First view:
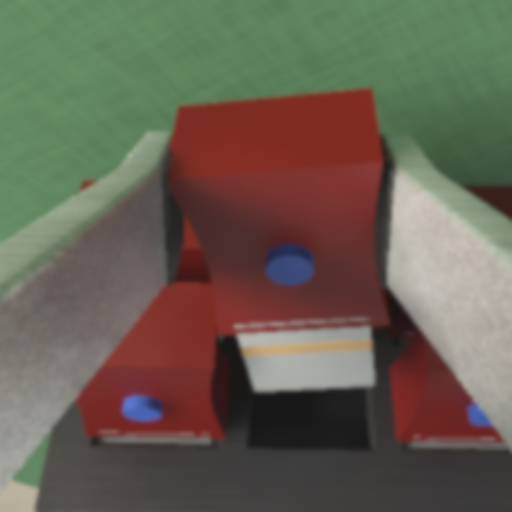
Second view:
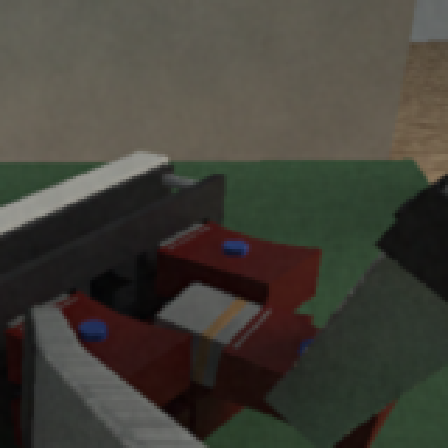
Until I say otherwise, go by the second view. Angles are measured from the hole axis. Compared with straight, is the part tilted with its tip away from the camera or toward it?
It's tilted with its tip toward the camera.
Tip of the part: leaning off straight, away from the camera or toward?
Toward
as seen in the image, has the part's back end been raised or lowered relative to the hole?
it's been lowered.
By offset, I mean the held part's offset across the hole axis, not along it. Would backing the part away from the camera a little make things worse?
Yes
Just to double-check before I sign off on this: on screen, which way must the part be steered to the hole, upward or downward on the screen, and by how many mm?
Upward, 2.9 mm
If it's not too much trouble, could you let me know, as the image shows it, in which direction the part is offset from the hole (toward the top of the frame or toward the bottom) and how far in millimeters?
Toward the bottom of the frame, 2.9 mm
